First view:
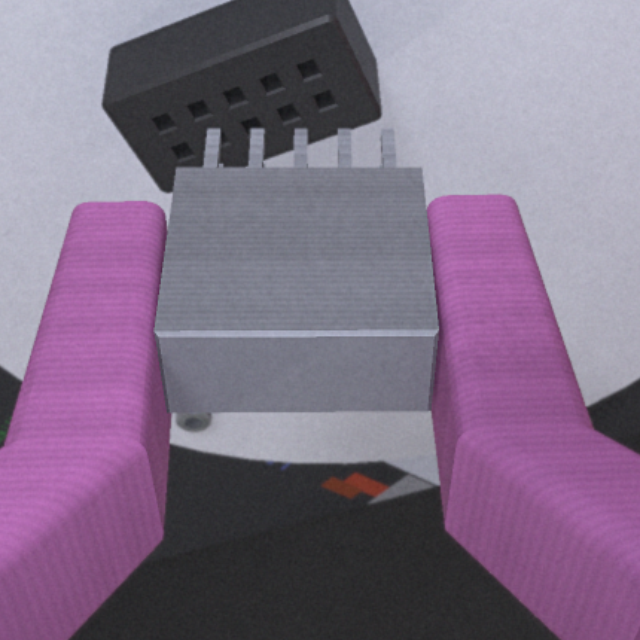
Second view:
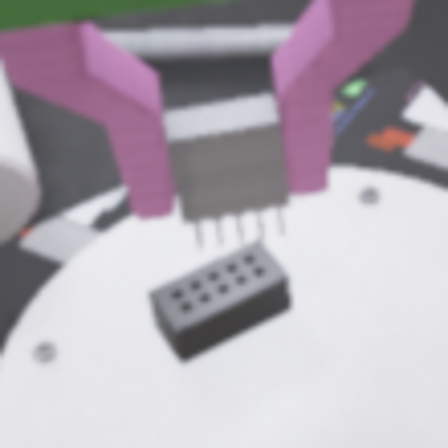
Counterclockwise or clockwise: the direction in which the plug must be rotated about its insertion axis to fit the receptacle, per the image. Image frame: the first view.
counterclockwise
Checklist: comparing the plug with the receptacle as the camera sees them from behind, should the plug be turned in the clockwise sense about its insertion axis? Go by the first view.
No
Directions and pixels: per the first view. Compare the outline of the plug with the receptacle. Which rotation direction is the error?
Clockwise
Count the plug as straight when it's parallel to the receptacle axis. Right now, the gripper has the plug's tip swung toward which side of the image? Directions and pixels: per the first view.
Right
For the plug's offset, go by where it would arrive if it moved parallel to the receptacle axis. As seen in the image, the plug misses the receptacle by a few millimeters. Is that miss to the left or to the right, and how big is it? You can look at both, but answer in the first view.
To the right, 4.9 mm
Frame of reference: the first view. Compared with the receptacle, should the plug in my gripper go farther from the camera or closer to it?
It should go farther from the camera.
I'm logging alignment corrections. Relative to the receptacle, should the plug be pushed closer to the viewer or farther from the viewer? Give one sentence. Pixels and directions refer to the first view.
It should be pushed farther from the viewer.
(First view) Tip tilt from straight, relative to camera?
3° away from the camera.
